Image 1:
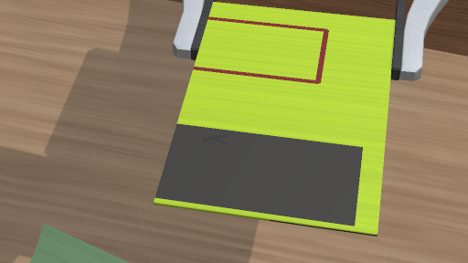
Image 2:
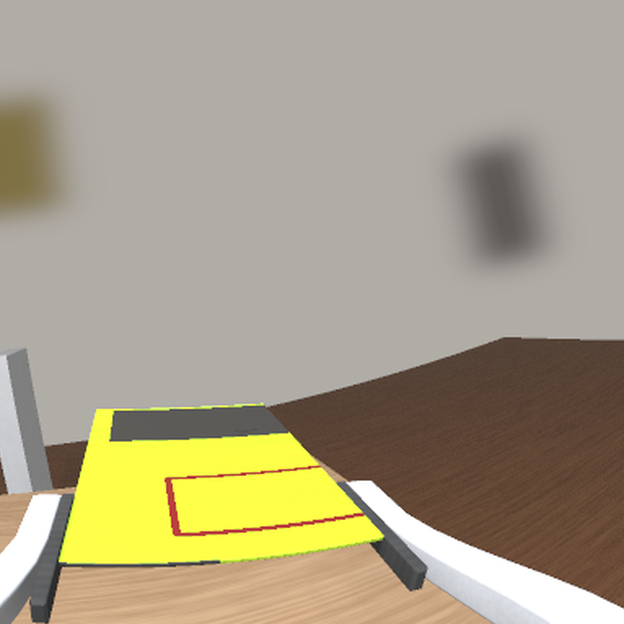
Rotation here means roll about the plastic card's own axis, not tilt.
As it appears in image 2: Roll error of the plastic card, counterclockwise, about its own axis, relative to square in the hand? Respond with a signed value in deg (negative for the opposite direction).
0.9
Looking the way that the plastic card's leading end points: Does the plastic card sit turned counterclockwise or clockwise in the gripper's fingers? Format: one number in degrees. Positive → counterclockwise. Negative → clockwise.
0.9
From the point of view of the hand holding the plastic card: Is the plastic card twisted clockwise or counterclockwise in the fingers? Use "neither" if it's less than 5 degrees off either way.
neither
